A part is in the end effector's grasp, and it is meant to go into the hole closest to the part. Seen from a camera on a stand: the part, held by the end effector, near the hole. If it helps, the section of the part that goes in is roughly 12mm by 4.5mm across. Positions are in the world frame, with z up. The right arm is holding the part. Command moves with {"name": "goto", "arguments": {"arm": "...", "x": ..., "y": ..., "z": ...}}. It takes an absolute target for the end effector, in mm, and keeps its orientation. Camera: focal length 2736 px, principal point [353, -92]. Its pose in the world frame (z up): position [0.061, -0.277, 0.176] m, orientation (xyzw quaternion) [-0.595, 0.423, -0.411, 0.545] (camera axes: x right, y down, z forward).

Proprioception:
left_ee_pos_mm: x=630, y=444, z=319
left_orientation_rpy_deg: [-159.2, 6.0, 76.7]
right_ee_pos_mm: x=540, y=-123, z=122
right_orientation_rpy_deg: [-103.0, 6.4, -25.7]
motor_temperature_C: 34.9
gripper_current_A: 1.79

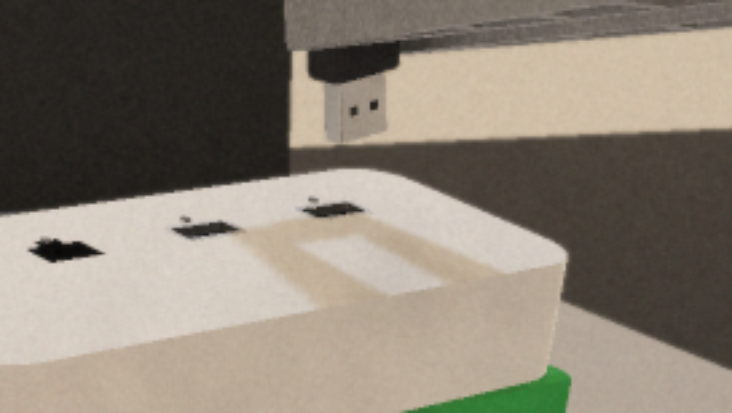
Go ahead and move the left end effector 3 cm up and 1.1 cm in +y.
{"name": "goto", "arguments": {"arm": "left", "x": 630, "y": 455, "z": 349}}
